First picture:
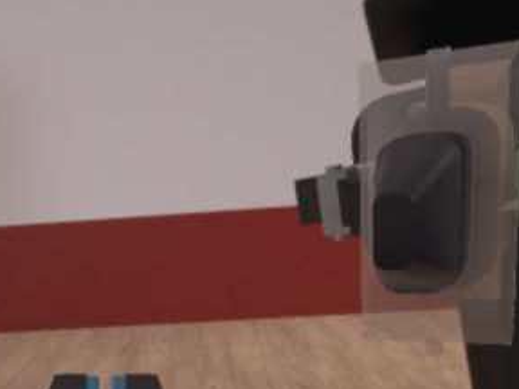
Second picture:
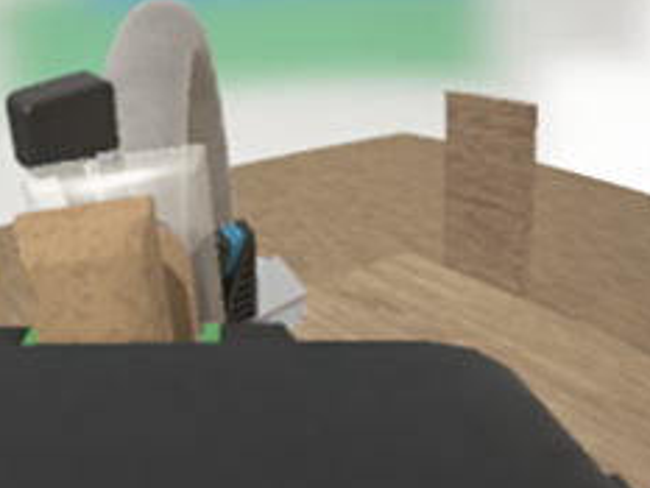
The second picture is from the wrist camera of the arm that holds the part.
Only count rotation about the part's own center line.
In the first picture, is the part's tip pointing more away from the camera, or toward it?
toward

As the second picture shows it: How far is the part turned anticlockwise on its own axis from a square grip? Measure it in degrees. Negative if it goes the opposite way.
6
